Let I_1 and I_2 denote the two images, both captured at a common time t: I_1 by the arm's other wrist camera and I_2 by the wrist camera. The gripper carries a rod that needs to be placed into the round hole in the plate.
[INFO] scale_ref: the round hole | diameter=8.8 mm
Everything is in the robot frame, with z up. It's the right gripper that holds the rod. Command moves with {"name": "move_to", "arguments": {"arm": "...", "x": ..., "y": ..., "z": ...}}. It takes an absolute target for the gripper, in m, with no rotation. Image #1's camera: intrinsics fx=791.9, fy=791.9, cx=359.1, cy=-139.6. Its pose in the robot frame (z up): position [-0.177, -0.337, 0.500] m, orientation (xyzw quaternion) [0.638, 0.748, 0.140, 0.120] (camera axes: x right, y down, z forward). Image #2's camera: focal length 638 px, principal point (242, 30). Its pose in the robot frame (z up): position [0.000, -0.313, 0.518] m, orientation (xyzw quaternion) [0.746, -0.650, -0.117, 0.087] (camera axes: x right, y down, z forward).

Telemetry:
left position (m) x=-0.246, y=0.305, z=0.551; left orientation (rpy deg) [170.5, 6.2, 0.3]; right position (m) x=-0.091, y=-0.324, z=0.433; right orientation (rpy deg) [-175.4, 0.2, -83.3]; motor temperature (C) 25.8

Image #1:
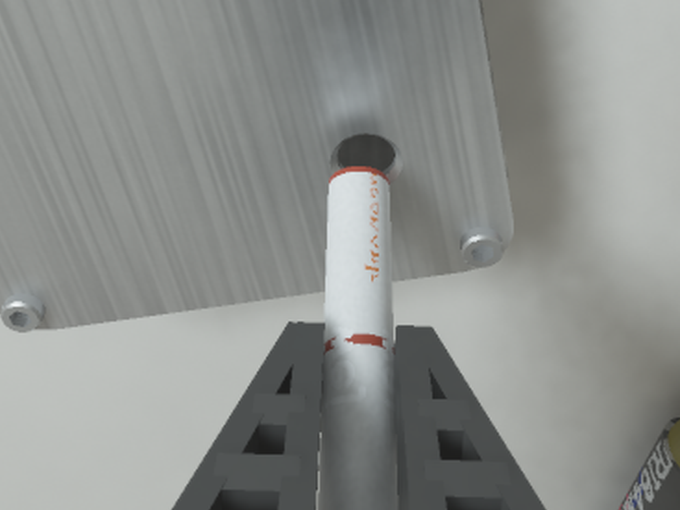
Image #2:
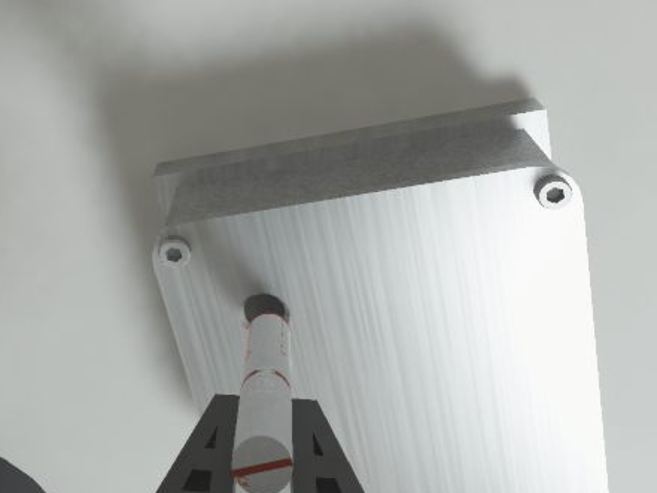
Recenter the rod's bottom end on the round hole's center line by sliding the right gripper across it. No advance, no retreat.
{"name": "move_to", "arguments": {"arm": "right", "x": -0.091, "y": -0.323, "z": 0.433}}
